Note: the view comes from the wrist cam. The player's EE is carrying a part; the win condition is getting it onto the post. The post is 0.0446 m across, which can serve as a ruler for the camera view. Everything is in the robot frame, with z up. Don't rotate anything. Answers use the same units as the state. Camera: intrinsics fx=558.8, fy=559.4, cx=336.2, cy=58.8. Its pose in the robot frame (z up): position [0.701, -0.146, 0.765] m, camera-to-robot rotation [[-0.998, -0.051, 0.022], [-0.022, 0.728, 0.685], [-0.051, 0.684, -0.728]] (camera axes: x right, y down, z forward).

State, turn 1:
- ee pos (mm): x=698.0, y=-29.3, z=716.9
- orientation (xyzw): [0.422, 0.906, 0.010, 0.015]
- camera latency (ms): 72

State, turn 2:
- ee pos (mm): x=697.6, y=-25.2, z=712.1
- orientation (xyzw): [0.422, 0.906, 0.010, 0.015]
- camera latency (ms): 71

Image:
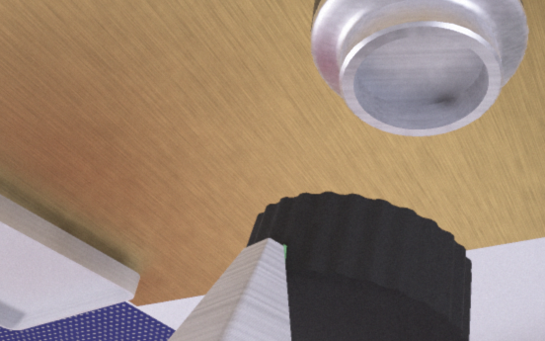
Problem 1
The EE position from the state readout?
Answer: x=697.6, y=-25.2, z=712.1
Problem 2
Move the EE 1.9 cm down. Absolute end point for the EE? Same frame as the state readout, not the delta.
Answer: x=697.6, y=-25.2, z=693.1
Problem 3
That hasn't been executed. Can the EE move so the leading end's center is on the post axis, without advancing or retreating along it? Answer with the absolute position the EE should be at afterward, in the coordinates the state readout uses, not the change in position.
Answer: x=682.5, y=-36.7, z=712.1
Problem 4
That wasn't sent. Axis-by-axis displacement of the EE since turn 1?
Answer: x=-0.4, y=4.1, z=-4.8
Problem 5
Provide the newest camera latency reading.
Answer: 71 ms
